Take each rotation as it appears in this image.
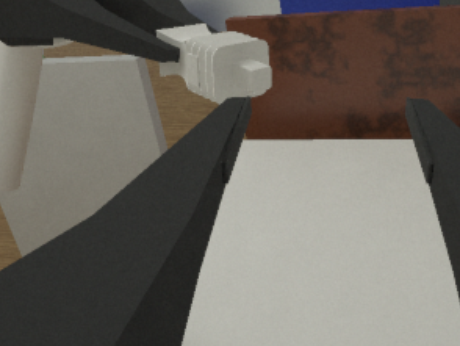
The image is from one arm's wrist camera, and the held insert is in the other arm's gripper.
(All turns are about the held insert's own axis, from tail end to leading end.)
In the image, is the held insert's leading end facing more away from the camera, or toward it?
Toward

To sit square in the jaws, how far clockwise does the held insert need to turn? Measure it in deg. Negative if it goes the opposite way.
8

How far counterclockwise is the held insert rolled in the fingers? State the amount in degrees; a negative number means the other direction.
8
